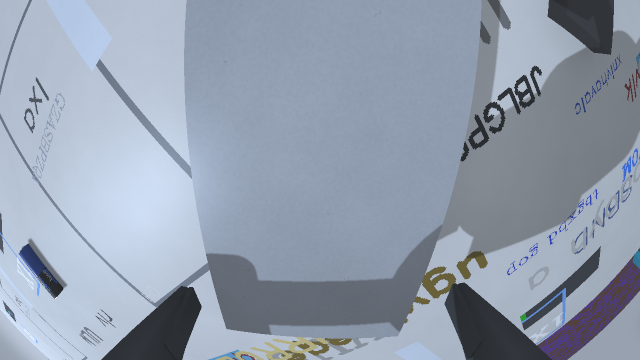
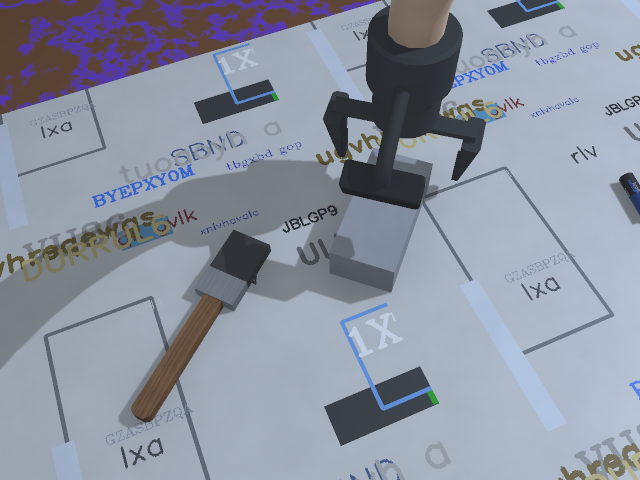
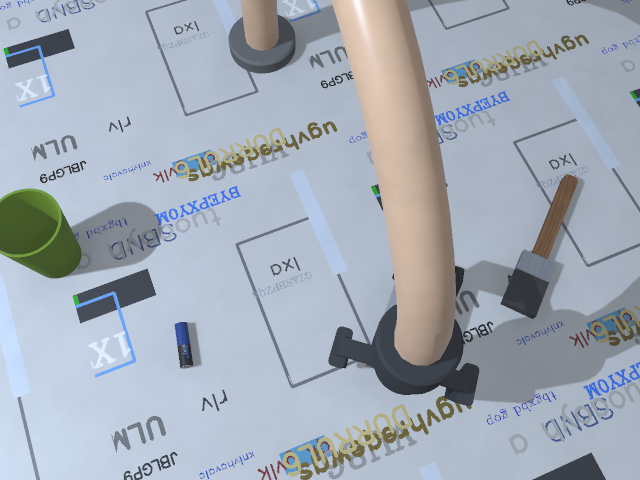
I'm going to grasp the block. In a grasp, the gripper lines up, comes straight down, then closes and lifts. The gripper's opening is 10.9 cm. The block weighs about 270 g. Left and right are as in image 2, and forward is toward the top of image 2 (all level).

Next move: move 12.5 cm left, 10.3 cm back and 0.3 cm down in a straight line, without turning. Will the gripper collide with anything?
Yes
